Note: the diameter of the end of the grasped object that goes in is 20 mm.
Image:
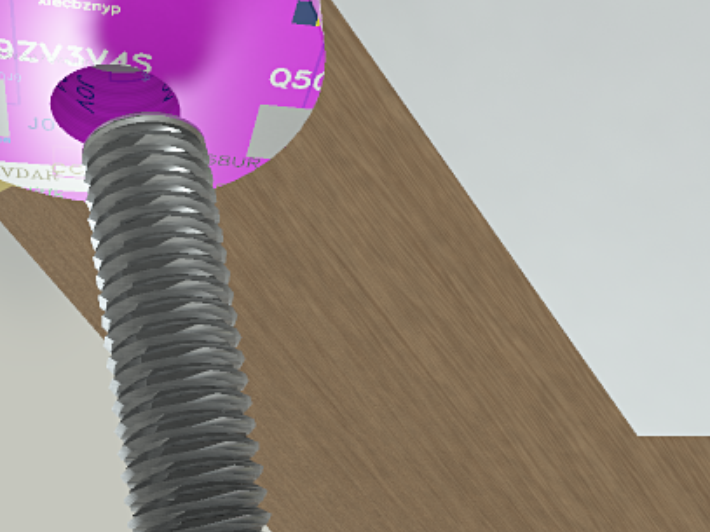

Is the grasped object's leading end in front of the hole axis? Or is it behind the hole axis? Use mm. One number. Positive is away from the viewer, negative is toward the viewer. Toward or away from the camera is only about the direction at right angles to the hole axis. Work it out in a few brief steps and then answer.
Tip at [143, 147], hole at [116, 110]
Gap along the axis ≈ 9.9 mm
Pushed straight in, it lands at [143, 96]
Its miss has a component of 15.1 px toward the viewer
Scale that way ≈ 4.22 px/mm
Offset = 15.1 / 4.22 = 3.6 mm
Answer: -3.6
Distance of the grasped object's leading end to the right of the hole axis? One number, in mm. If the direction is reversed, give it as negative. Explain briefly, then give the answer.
Tip at [143, 147], hole at [116, 110]
Gap along the axis ≈ 9.9 mm
Pushed straight in, it lands at [143, 96]
Its miss has a component of 27.7 px to the right
Scale that way ≈ 6.29 px/mm
Offset = 27.7 / 6.29 = 4.4 mm
Answer: +4.4
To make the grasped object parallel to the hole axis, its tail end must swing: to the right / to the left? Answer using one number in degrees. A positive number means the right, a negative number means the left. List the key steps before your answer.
Tip at [143, 147]
50 mm back along its center line: [189, 453]
If it were straight, that would be at [144, 448]
The difference has a component of 45.8 px to the right
At about 7.27 px/mm, that's 45.8 / 7.27 = 6.3 mm
Its tail end leans asin(6.3 / 50) = 7° that way, so its tip points to the left
Answer: -7
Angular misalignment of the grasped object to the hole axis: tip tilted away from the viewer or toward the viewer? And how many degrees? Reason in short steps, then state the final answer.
If it were straight, the grasped object would be seen about 52° from end-on
It's seen about 56° from end-on
Its tail end leans 56 - 52 = 4° away from the viewer, so its tip points toward the viewer
Answer: 4° toward
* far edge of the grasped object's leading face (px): [142, 179]
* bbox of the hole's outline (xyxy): [50, 64, 180, 151]
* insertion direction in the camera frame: [-0.06, -0.93, 0.37]
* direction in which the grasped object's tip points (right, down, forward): [-0.17, -0.94, 0.29]
